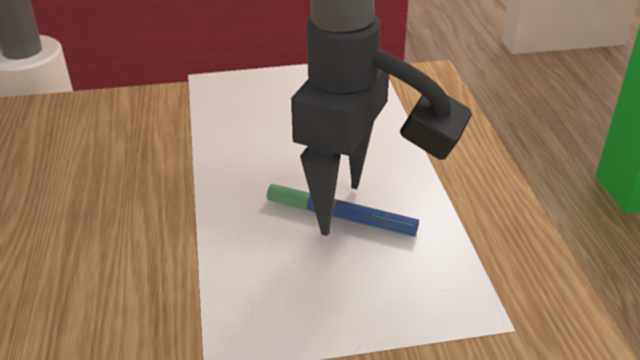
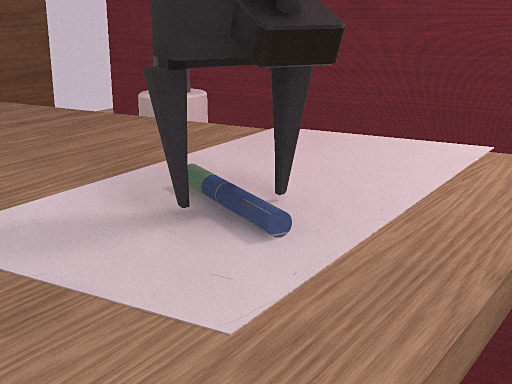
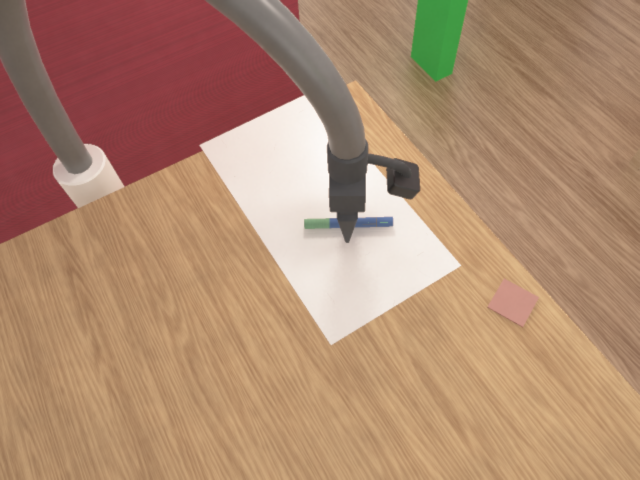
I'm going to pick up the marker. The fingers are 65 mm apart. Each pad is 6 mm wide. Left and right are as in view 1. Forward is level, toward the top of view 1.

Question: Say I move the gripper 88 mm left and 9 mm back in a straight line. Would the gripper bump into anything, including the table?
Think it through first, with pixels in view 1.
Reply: Path of the gripper's tip: (340, 209) to (243, 217)
Height above the table: 4 mm to 4 mm
After 61 mm, a finger hits the marker at (291, 191).
Answer: Yes
